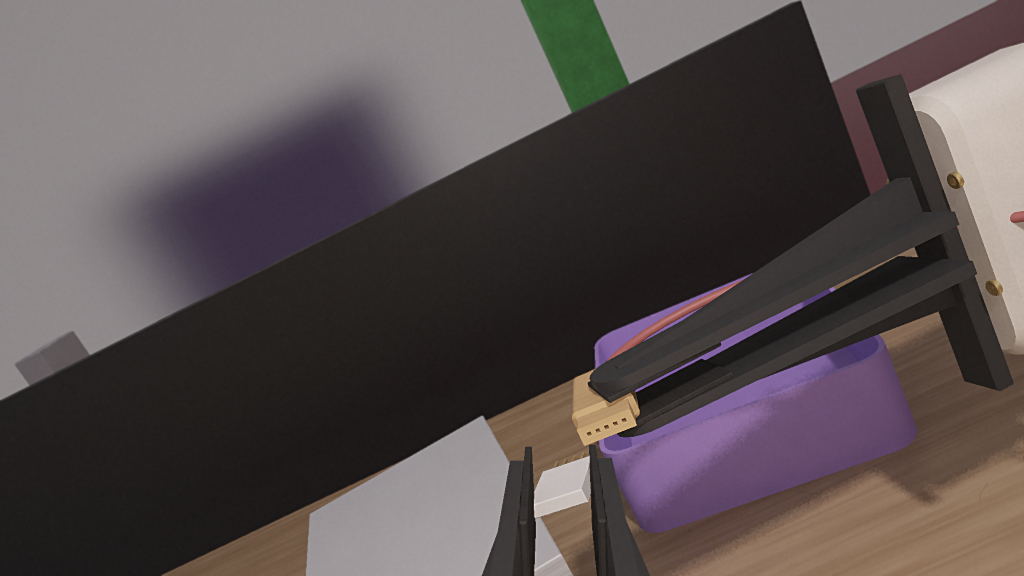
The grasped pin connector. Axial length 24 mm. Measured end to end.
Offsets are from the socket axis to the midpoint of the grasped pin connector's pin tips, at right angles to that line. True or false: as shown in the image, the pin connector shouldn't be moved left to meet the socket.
True
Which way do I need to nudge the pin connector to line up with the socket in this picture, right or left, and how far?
Right, 8 mm
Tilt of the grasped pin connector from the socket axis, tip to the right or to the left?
right
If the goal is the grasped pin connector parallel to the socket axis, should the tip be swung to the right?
no
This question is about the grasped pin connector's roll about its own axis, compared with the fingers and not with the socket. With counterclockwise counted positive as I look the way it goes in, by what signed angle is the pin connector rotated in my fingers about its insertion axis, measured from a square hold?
23°
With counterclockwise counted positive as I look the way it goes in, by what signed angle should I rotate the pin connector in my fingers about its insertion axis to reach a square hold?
-23°
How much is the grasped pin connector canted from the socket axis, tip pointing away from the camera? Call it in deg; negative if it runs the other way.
-2
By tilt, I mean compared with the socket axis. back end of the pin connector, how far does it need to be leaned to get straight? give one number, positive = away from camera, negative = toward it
-2°
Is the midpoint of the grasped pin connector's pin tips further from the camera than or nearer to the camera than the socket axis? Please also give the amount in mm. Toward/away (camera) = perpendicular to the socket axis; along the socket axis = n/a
further, 4 mm
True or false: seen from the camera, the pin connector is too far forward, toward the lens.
False
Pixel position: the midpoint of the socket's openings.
(606, 427)
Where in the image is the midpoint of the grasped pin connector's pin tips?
(575, 456)
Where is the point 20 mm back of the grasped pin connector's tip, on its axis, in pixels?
(561, 495)
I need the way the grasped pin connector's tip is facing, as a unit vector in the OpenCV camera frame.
[0.24, -0.25, 0.94]
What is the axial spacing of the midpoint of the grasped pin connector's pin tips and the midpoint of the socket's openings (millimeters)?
9 mm
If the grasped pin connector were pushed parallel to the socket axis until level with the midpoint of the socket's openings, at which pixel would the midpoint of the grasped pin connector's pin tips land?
(575, 442)
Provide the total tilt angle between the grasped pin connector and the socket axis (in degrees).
9°
